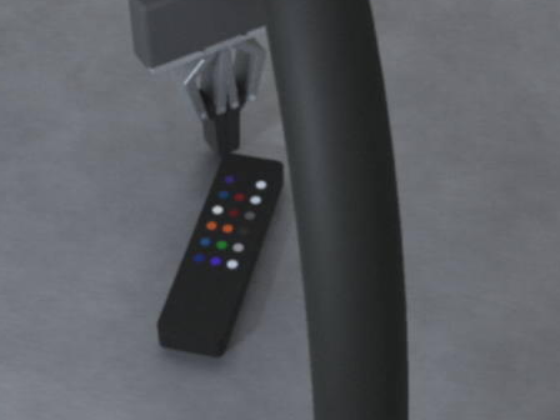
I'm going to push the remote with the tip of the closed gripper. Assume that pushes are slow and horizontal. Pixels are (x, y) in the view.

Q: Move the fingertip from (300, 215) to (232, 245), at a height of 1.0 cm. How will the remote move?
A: It slides, and turns counterclockwise by about 15° (seen from above).
